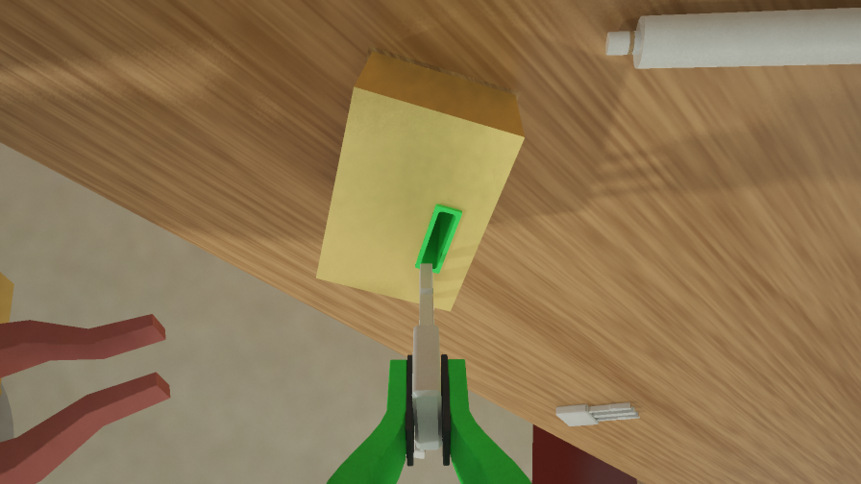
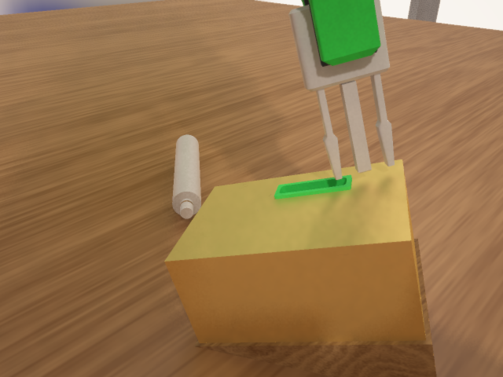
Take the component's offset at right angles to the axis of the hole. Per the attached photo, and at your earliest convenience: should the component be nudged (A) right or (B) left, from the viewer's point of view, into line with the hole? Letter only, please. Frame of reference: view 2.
B

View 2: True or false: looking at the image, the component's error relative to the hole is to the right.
True

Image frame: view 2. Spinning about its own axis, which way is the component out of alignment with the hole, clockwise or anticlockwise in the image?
It's out anticlockwise.

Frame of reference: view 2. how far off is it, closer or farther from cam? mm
closer, 1.5 mm

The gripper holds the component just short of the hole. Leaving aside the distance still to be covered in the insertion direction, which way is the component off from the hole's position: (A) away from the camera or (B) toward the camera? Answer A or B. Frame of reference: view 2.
B

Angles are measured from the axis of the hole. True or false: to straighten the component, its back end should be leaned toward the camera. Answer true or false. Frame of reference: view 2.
true
